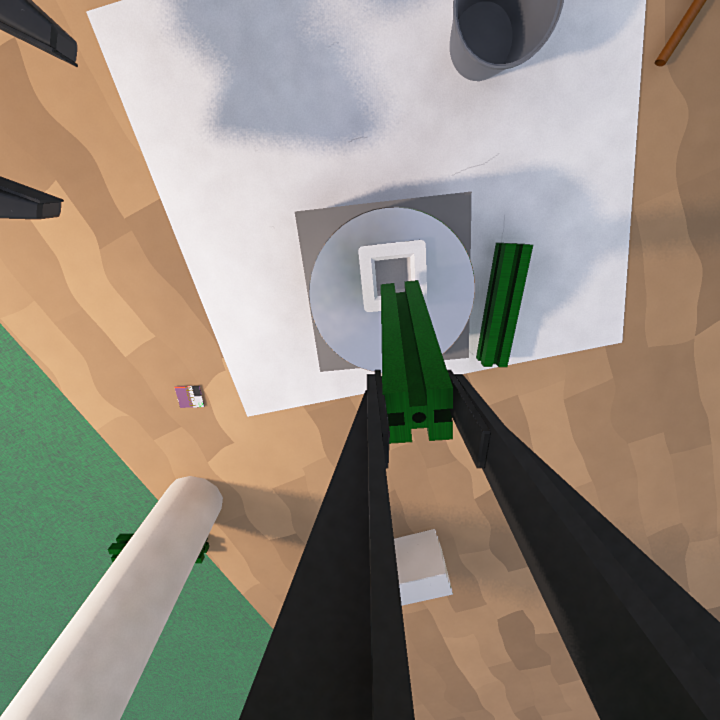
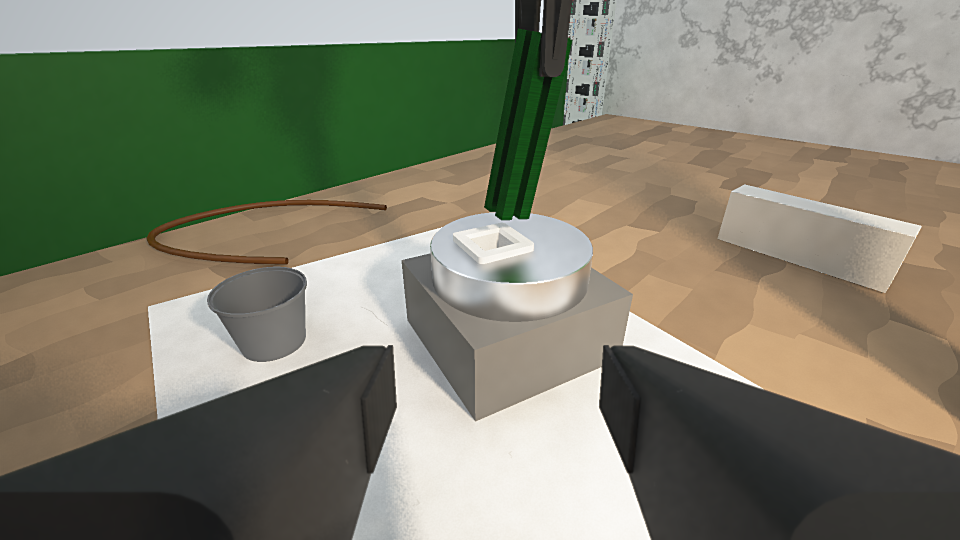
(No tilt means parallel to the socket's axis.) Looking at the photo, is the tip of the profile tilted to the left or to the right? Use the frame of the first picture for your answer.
To the right.
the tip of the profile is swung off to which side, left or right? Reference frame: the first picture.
right
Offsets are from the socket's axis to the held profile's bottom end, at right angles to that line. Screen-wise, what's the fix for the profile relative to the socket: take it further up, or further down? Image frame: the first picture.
Take it further up on the screen.
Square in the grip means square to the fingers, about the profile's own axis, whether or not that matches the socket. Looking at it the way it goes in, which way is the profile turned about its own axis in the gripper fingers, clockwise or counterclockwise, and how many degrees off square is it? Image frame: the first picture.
8.1° counterclockwise
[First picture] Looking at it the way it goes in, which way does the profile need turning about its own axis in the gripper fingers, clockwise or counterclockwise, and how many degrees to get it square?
8.1° clockwise
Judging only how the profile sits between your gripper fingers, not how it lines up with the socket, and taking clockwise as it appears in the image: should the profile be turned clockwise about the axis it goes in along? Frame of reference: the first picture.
Yes
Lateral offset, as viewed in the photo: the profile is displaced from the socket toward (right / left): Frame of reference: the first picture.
Right
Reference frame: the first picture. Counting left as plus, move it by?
3 mm
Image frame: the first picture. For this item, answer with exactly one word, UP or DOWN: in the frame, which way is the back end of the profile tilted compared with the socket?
DOWN
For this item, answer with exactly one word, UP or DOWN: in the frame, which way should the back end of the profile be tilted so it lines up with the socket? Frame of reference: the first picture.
UP
